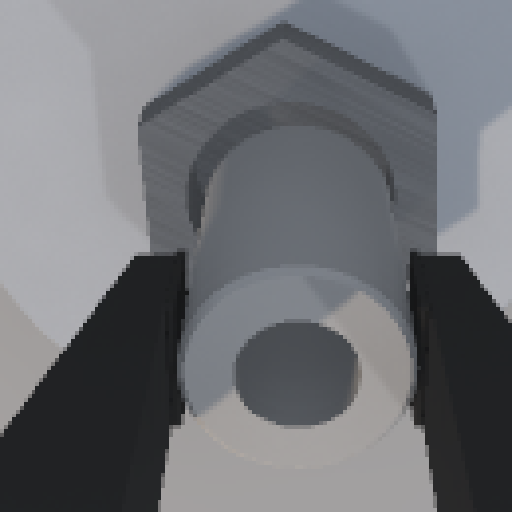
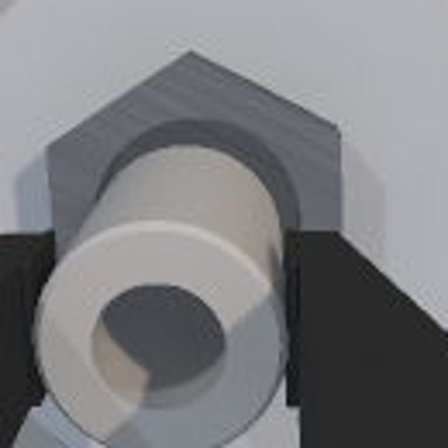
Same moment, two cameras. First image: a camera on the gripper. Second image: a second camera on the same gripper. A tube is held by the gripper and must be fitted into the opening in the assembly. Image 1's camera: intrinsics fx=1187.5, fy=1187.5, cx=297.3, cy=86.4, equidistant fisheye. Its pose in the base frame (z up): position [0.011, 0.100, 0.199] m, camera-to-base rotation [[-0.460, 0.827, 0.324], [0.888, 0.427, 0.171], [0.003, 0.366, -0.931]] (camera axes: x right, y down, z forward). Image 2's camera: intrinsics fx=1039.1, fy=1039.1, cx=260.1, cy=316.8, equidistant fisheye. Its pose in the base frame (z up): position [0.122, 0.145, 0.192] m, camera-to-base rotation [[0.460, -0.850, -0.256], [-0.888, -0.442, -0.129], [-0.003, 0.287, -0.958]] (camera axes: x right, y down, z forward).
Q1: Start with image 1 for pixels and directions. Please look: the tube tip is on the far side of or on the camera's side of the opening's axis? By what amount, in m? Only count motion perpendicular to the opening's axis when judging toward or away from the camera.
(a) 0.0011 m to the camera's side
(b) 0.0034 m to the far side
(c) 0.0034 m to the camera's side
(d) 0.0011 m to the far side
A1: a
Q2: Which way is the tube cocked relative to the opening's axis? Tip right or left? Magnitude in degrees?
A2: 0°
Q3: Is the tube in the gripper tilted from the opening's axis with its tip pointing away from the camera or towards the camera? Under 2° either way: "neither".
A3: Away
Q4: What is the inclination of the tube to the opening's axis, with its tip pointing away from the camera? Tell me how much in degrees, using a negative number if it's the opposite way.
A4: 3
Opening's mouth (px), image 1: (290, 199)
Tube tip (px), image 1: (297, 212)
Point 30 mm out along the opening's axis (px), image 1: (290, 297)
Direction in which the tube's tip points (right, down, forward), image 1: [0.00, -0.32, 0.95]
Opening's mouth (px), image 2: (196, 222)
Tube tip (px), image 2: (186, 238)
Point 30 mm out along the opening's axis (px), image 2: (182, 267)
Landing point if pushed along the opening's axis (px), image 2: (189, 229)
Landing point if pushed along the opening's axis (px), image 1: (297, 193)
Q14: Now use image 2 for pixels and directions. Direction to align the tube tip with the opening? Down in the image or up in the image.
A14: Up
